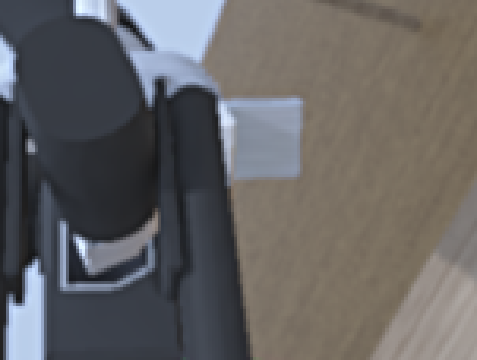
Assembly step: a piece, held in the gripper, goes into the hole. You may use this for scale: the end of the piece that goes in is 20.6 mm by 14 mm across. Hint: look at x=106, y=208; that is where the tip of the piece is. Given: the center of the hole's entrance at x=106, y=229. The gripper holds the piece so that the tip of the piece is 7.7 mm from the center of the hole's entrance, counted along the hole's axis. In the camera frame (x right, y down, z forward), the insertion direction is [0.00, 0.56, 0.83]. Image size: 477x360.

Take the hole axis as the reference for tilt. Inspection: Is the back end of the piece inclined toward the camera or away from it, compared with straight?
The back end is inclined 3.3° toward the camera.
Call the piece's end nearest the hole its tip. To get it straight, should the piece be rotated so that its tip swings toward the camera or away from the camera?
Toward the camera
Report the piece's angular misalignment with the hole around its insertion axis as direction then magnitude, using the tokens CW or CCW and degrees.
CCW 20.4
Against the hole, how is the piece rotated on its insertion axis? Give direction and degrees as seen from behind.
Anticlockwise 20.4°
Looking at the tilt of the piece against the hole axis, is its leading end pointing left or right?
right
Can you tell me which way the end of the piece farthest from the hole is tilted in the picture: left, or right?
Left
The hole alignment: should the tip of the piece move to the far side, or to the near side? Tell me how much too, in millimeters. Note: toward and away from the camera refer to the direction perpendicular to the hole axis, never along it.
near side, 0.2 mm
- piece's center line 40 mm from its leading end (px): x=78, y=81
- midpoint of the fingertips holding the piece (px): x=89, y=100
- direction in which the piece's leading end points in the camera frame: [0.09, 0.51, 0.85]
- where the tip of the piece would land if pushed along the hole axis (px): x=106, y=228
